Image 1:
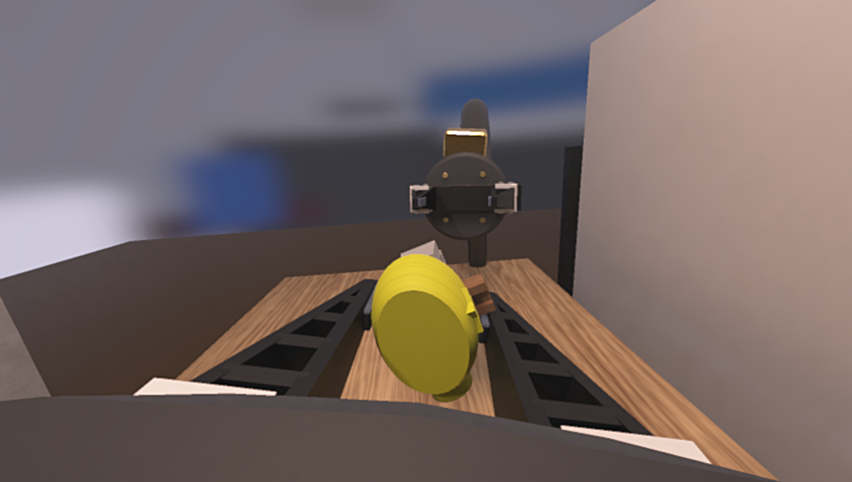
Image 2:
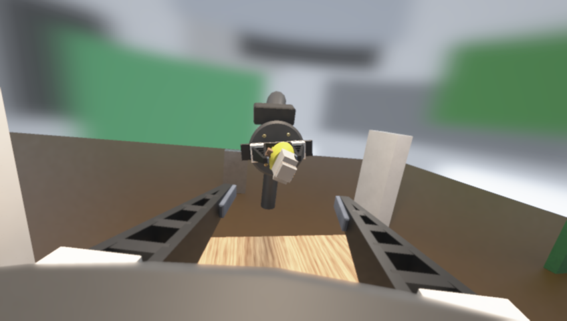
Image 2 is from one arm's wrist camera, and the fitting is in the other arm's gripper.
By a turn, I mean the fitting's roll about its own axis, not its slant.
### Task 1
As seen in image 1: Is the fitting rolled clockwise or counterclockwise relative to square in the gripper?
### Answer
Counterclockwise
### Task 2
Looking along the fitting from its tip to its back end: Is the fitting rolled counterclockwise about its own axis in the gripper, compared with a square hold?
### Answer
No
